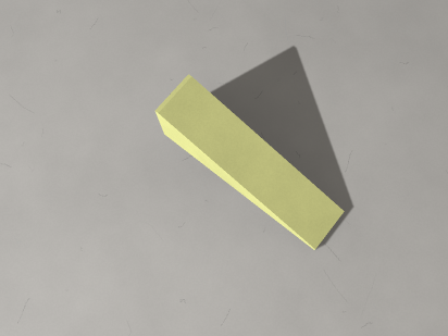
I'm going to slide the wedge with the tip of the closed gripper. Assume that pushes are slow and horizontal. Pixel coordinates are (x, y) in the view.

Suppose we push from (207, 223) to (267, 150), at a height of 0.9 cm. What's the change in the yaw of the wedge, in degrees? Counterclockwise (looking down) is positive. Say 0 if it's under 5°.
40
